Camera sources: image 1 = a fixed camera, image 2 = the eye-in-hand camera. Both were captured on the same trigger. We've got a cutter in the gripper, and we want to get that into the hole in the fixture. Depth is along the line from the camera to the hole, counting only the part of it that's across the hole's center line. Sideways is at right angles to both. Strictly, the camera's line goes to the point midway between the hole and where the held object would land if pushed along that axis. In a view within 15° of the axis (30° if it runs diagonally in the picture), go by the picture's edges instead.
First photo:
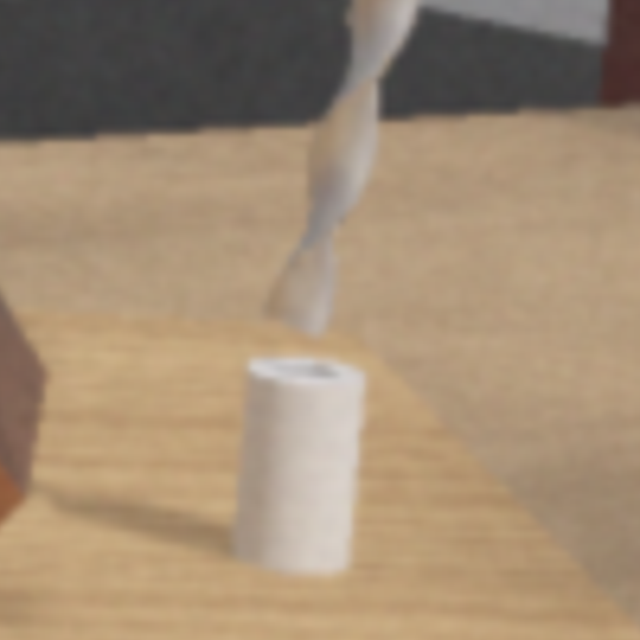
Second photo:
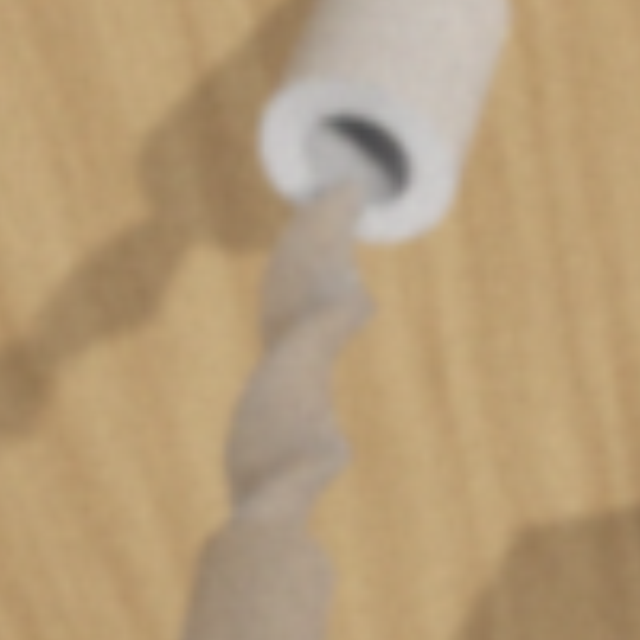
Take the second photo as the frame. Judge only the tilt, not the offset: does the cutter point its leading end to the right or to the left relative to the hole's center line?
Left

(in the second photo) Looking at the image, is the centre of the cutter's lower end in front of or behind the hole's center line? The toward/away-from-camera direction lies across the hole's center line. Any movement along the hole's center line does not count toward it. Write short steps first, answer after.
The second photo: leading end at (333, 222), hole at (358, 161)
The first photo: leading end at (294, 323), hole at (306, 370)
Let g be the gap along the axis, d the offset away from the second photo's camera, and s the offset to the right in the second photo
s ≈ -0.1 mm
In the second photo it looks 4.8 mm out along the axis: 0.61 g + 0.79 d = 4.8
In the first photo it looks 5.4 mm out along the axis: 0.98 g + 0.05 d - 0.2 s = 5.4
Solving: g = 5.4 mm, d = 1.9 mm
=> Behind

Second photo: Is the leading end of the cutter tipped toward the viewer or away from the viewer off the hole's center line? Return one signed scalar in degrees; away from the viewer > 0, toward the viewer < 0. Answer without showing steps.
12

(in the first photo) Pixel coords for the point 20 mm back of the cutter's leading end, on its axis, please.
(337, 167)

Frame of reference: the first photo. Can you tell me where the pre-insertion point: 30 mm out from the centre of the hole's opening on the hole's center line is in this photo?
(327, 121)

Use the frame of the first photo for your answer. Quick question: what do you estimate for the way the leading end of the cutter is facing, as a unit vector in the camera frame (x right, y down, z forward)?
[-0.25, 0.94, 0.22]

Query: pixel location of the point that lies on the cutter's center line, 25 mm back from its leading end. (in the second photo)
(299, 397)

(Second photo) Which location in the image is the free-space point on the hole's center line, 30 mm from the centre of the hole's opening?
(259, 419)

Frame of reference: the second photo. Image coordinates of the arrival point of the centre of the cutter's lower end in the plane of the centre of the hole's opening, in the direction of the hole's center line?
(349, 180)

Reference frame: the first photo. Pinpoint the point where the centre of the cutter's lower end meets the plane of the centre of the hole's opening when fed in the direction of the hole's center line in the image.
(290, 368)

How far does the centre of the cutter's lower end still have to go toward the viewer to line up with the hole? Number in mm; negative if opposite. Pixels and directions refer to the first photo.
0.6

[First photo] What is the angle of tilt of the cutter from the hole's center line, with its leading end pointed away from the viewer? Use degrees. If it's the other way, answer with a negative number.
7

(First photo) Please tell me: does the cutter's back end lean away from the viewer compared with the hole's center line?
No
